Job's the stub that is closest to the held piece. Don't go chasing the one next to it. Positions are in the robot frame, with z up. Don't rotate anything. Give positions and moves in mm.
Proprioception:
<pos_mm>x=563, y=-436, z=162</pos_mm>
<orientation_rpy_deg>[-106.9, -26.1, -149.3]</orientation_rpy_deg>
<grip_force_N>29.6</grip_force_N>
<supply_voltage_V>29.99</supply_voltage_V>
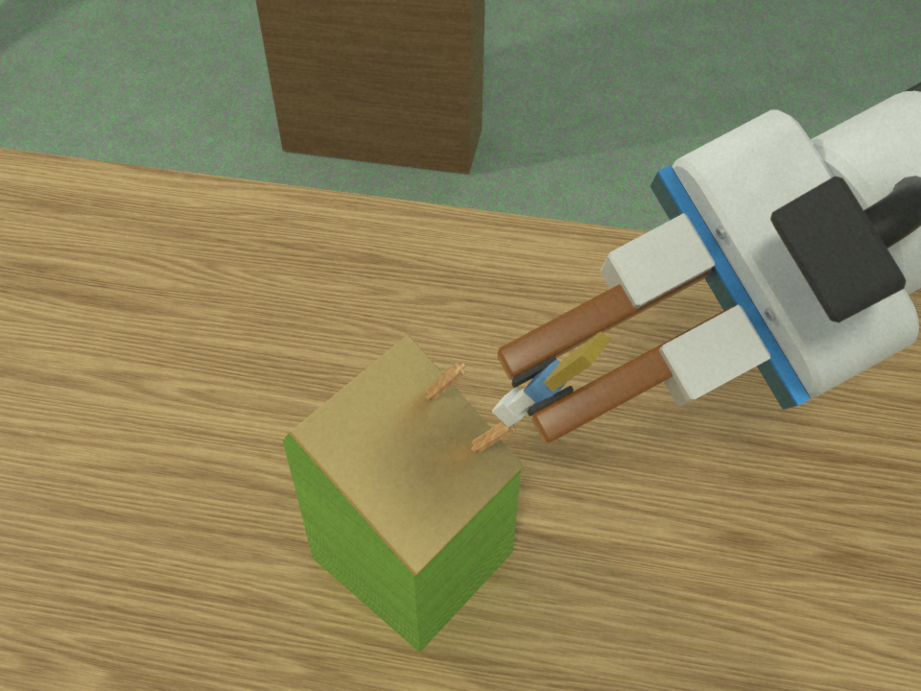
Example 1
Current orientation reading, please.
[-106.9, -26.1, -149.3]
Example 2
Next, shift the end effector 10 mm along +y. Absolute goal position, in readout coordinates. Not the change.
x=563, y=-426, z=162
